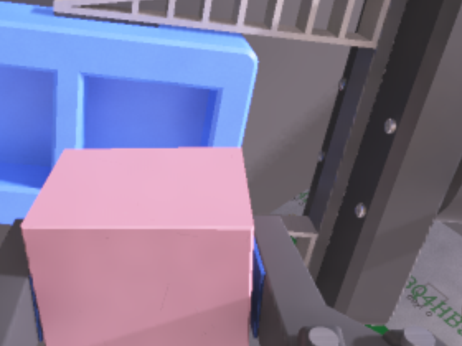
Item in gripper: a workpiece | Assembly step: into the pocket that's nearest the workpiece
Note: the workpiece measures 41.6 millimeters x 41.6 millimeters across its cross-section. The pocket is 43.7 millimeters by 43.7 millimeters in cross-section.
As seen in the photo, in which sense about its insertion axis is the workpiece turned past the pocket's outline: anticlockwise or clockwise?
anticlockwise

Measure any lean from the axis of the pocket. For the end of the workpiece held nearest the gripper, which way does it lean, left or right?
left

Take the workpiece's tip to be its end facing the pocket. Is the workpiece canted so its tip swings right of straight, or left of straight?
Right

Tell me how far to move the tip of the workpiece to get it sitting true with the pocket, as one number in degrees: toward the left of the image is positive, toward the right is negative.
5°

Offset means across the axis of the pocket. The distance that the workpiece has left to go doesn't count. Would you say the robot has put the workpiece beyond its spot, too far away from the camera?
No

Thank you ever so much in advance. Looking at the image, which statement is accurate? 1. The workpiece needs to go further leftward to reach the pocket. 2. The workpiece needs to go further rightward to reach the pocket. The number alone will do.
1

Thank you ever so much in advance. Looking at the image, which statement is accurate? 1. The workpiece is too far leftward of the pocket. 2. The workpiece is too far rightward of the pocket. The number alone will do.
2

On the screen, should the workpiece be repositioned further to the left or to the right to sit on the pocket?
It should be repositioned further to the left.

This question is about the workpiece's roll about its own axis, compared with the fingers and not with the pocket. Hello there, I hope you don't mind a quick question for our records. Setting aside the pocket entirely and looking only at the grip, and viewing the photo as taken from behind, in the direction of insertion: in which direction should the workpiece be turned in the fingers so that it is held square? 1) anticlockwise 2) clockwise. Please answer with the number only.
2

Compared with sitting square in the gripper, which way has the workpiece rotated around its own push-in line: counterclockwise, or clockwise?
It has rotated counterclockwise, by 3 degrees.
